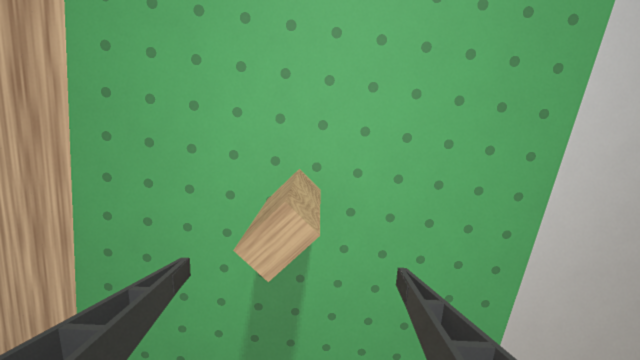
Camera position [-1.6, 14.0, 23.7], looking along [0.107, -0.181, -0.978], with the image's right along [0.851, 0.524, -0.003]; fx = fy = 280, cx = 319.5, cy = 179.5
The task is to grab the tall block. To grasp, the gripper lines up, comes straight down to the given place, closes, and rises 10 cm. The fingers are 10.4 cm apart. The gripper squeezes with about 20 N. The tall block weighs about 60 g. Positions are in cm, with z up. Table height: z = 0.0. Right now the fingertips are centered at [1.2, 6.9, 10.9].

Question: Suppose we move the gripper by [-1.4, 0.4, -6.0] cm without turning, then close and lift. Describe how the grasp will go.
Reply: It's held firmly, and lifts cleanly.
